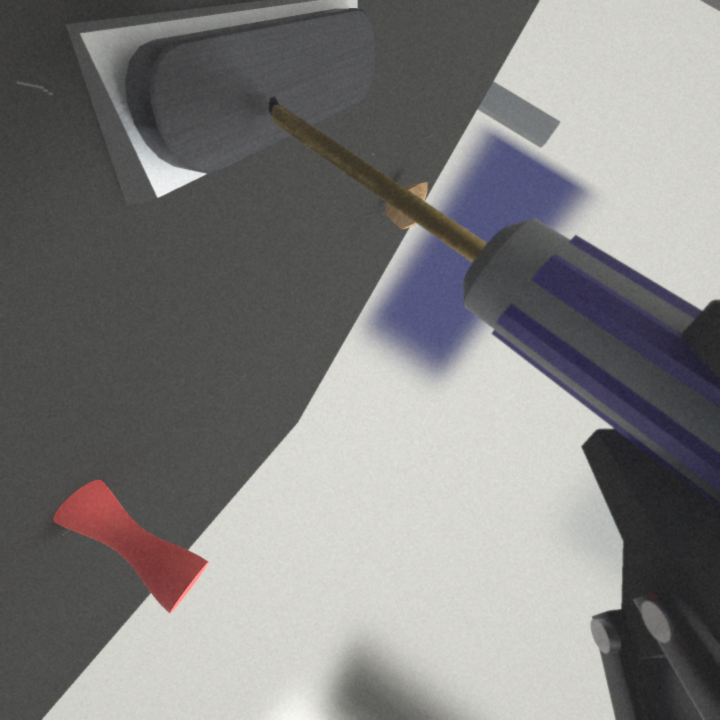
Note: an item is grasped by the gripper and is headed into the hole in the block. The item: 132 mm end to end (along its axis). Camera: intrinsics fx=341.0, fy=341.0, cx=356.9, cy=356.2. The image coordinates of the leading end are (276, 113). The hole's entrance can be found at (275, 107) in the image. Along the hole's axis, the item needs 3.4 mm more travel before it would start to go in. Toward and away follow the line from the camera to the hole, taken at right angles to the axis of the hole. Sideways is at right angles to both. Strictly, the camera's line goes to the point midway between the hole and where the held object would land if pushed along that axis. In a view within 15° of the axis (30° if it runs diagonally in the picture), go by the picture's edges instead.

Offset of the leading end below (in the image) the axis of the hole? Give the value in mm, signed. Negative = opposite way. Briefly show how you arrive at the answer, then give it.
Leading end at (276, 113), hole at (275, 107)
Gap along the axis ≈ 3.4 mm
Pushed straight in, it lands at (266, 112)
Its miss has a component of 5.4 px down in the image
Scale that way ≈ 4.75 px/mm
Offset = 5.4 / 4.75 = 1.1 mm
Final answer: 1.1
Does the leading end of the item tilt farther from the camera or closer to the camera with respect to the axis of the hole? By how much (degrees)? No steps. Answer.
farther, 12°
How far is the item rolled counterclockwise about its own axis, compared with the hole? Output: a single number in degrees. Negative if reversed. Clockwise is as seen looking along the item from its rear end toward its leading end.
-4
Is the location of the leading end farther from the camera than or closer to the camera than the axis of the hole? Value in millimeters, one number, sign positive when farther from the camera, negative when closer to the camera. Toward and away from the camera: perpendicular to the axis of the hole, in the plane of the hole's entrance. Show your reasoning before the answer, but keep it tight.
Leading end at (276, 113), hole at (275, 107)
Gap along the axis ≈ 3.4 mm
Pushed straight in, it lands at (266, 112)
Its miss has a component of 9.4 px closer to the camera
Scale that way ≈ 2.65 px/mm
Offset = 9.4 / 2.65 = 3.5 mm
Final answer: -3.5
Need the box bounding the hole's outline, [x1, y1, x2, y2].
[269, 97, 280, 117]
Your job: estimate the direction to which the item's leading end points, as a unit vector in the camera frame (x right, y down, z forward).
[-0.69, -0.65, 0.32]
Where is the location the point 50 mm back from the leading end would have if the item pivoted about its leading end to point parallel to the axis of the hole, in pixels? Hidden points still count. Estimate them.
(471, 136)
